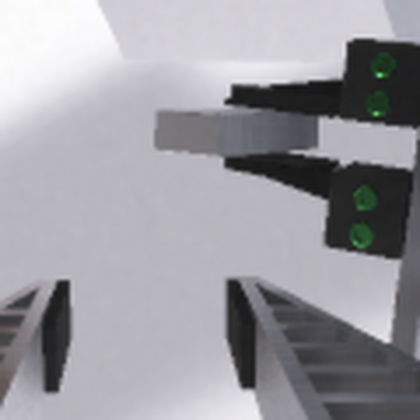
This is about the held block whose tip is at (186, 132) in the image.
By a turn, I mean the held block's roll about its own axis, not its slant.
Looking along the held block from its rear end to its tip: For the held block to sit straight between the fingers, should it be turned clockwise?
No
